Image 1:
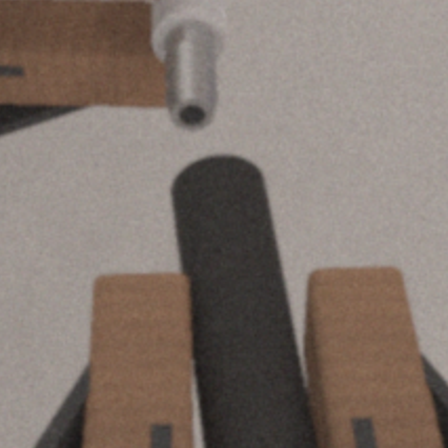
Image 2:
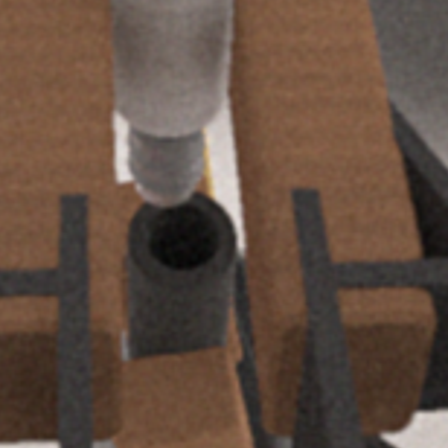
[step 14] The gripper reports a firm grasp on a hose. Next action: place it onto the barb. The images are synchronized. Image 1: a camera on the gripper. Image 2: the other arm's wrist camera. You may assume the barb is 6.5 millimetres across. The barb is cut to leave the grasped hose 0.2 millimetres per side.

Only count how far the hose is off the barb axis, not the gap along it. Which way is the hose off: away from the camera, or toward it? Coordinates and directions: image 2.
away
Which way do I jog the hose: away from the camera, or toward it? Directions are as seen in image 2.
toward
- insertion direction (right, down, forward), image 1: [-0.04, -0.80, 0.60]
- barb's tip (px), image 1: [192, 115]
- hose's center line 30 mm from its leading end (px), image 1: [255, 418]
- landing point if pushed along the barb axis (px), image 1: [213, 101]
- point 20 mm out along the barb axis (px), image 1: [197, 244]
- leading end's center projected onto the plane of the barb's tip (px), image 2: [186, 154]
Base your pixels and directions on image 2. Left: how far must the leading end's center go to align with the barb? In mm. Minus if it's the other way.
2
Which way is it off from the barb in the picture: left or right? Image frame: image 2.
Right
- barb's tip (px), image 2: [165, 180]
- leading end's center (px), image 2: [182, 236]
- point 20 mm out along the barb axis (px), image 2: [162, 295]
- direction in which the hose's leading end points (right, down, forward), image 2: [-0.01, -0.56, -0.83]
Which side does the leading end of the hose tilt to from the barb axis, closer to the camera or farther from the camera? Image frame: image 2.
closer
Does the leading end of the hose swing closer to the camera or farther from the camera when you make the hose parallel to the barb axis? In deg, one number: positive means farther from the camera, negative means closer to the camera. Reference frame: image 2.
5
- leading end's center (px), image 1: [217, 187]
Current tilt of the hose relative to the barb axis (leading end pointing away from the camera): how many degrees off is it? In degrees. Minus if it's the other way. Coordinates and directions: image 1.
0
